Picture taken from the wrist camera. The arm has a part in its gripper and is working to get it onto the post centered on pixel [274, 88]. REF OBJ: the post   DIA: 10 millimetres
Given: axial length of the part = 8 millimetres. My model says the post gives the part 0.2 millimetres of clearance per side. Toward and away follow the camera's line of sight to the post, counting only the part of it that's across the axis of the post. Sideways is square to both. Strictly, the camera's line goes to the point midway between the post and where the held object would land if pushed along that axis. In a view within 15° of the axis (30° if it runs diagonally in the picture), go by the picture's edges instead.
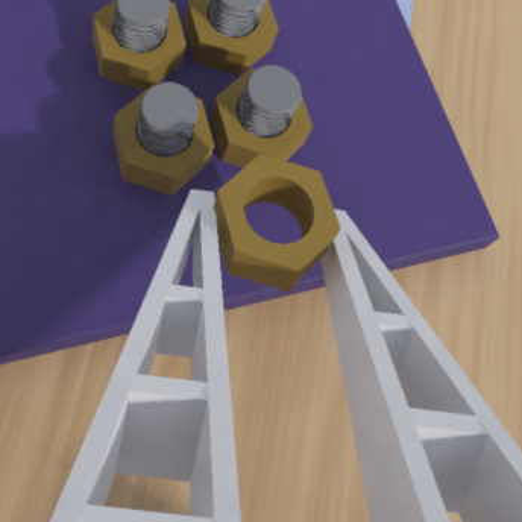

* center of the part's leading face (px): (268, 233)
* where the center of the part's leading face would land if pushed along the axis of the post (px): (264, 241)
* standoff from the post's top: 3.6 mm
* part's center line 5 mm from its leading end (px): (274, 219)
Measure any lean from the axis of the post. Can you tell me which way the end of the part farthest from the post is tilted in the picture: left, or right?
Left
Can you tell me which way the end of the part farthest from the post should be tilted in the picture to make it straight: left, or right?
Right
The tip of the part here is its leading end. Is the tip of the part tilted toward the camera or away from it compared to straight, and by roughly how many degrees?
Toward the camera, 5°
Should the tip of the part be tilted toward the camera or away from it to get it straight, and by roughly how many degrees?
Away from the camera, 5°
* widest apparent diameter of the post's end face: 55 px
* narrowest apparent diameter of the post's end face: 48 px
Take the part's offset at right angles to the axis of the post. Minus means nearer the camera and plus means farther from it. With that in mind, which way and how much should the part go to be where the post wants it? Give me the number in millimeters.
+25.3 mm
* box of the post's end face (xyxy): [247, 64, 301, 113]
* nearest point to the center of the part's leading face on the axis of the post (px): (278, 78)
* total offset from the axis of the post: 27.1 mm
